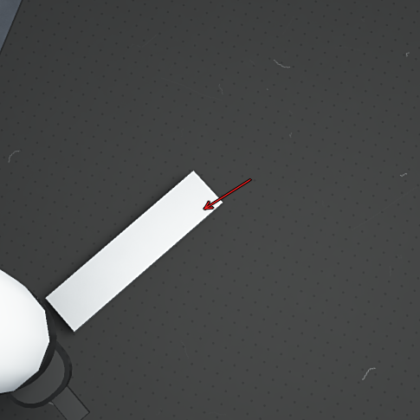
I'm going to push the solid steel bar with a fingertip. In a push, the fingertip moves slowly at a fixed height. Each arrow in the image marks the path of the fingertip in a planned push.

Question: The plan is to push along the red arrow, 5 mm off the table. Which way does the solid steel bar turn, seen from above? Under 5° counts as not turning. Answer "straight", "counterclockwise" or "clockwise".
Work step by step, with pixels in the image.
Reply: The push goes from [250, 179] to [204, 208].
In the image, it goes mostly left.
The center of mass is at [134, 251].
The push's line passes through the center of mass.
Pushing left, through the center of mass, slides it with almost no turn.
Answer: straight
